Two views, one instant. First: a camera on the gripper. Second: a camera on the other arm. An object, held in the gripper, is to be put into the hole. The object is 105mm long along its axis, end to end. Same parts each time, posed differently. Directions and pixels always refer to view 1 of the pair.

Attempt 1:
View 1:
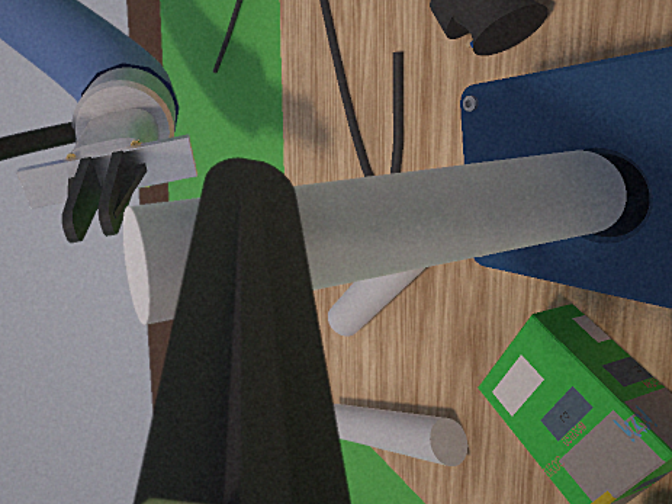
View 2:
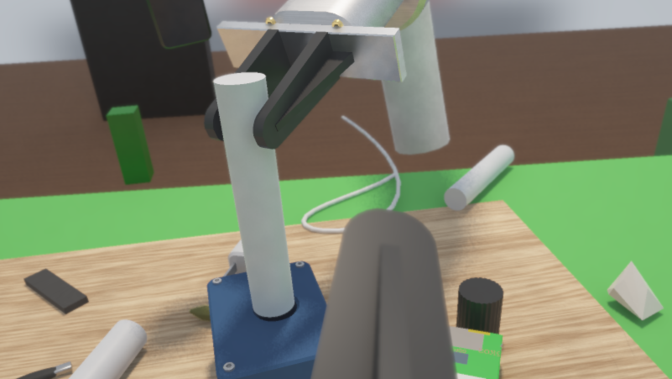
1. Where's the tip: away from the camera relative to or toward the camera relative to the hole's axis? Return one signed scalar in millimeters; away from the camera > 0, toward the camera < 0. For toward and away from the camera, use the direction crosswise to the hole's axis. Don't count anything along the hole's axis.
1.6

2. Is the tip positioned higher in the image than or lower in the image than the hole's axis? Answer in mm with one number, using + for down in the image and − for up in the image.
-1.5

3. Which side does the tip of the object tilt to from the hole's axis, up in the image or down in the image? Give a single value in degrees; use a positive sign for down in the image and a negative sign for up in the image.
0

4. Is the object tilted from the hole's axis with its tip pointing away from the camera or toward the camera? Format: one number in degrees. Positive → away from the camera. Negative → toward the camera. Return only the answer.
1
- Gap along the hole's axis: 2.9 mm

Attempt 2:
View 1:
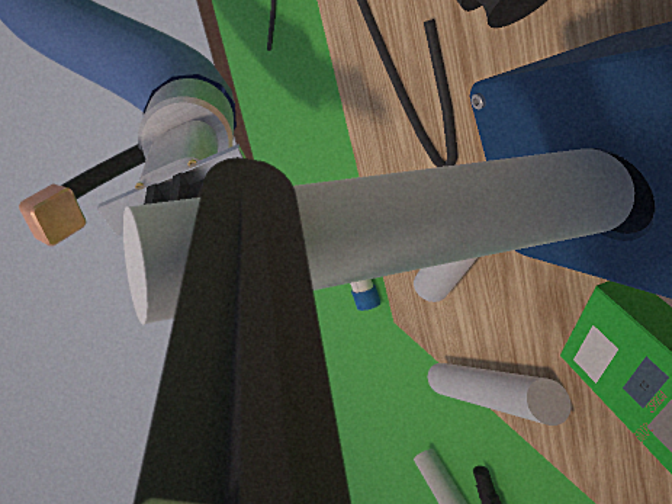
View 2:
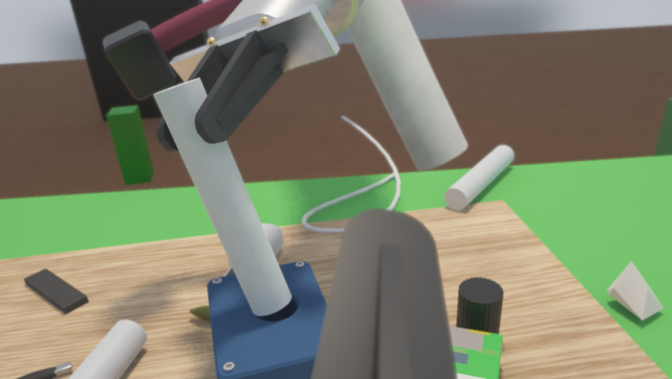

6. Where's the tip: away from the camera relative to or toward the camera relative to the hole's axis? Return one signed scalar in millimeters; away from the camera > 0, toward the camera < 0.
0.5

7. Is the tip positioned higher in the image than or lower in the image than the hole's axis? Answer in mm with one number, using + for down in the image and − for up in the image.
-2.2

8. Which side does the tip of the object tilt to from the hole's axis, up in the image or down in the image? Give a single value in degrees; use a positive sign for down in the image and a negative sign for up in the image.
8

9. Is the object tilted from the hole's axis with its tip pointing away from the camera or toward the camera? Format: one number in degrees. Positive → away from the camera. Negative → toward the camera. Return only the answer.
16
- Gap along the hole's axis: 3.0 mm

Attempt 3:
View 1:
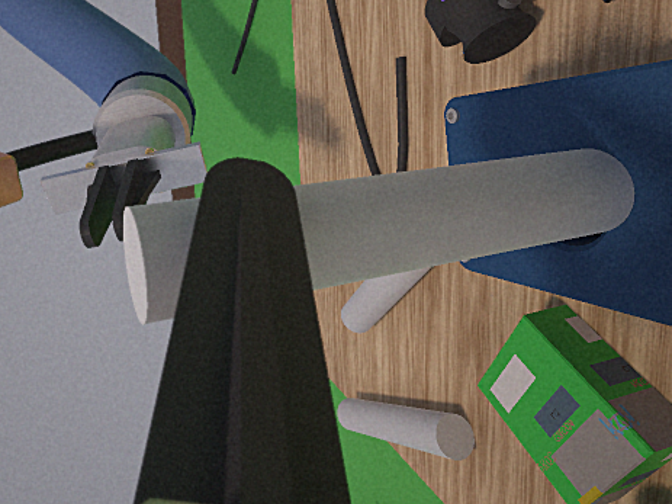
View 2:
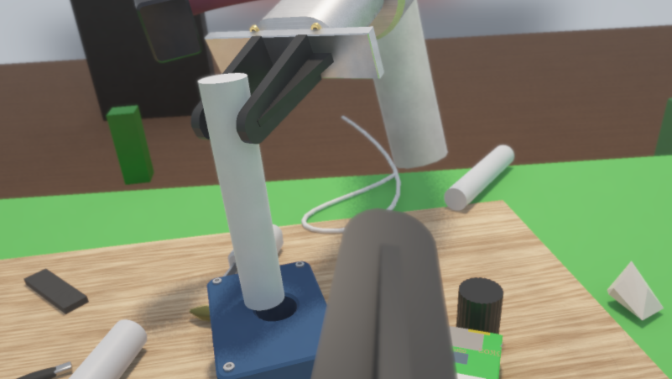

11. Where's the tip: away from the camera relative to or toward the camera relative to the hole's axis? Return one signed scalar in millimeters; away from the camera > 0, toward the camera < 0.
-7.6

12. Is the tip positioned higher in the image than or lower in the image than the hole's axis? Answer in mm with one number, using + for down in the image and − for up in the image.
-2.7

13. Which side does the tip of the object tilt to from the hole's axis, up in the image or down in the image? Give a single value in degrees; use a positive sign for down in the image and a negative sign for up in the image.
1

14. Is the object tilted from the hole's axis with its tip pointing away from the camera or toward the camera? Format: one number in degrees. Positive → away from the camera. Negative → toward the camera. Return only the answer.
4
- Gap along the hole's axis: 0.8 mm

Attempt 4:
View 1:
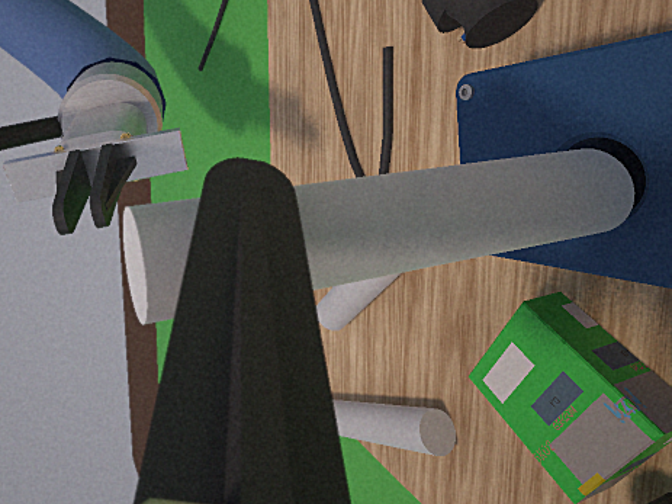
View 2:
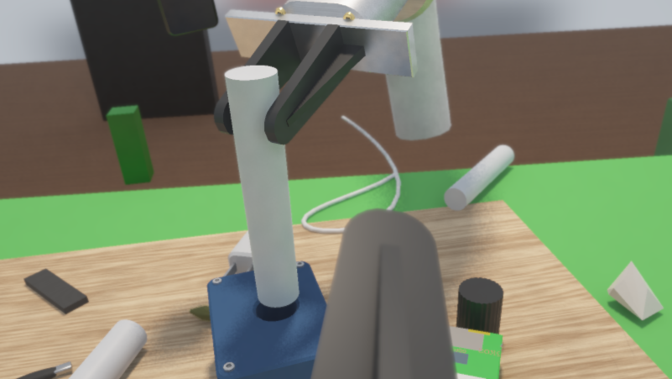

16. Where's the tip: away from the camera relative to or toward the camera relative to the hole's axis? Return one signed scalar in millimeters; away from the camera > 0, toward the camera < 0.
-1.4

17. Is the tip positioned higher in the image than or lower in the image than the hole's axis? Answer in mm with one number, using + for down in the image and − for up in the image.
2.4

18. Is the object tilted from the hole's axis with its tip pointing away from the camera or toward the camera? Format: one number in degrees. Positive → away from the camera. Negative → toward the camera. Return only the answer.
-3
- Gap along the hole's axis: 5.4 mm

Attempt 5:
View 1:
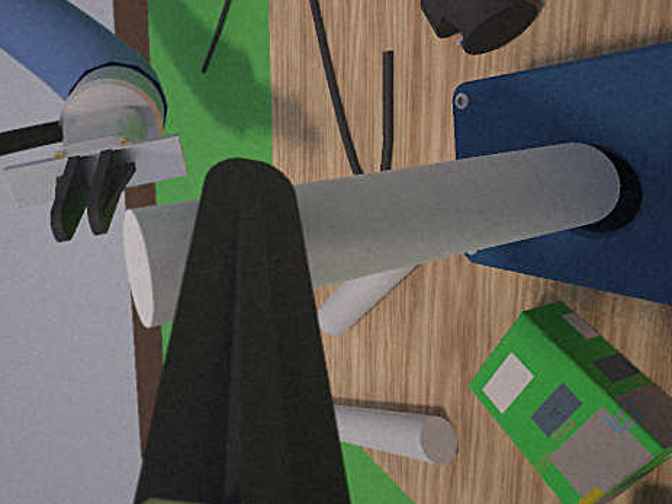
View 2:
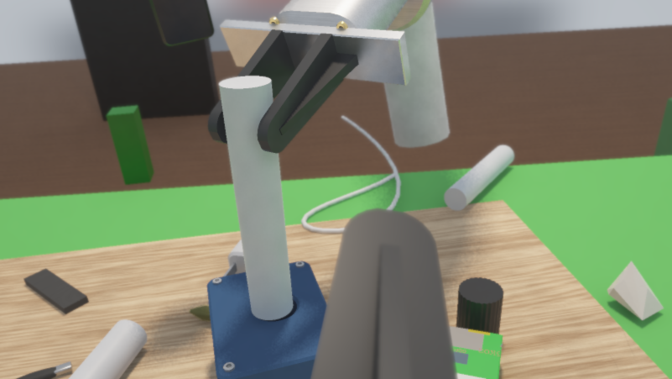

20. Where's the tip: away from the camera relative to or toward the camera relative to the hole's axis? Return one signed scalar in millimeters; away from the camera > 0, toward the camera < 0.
1.8

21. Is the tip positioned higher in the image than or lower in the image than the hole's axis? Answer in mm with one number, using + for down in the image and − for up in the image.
-2.5

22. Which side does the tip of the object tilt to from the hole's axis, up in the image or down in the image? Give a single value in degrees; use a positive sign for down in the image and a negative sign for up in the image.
-1

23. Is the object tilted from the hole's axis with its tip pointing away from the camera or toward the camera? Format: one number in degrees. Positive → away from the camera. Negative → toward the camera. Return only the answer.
0
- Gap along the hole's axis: 1.8 mm

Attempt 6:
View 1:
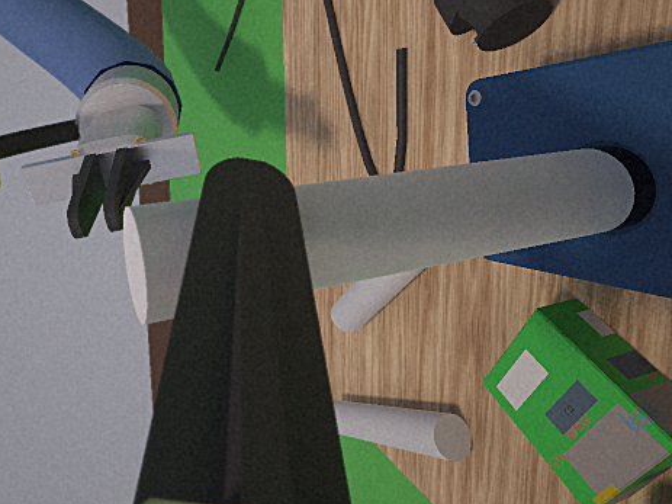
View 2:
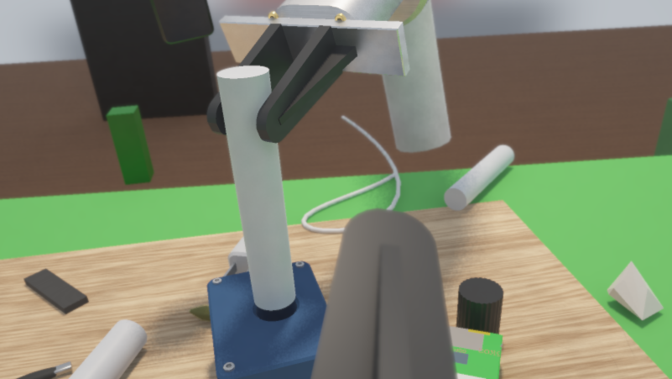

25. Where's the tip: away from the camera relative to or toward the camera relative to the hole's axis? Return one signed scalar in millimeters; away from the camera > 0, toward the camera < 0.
0.0

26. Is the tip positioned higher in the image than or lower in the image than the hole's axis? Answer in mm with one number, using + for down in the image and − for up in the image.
0.0

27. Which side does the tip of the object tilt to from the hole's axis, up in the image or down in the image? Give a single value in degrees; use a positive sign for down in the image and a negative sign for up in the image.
0

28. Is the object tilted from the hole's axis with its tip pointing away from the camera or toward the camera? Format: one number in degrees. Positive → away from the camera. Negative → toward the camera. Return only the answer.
0
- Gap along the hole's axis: 5.2 mm
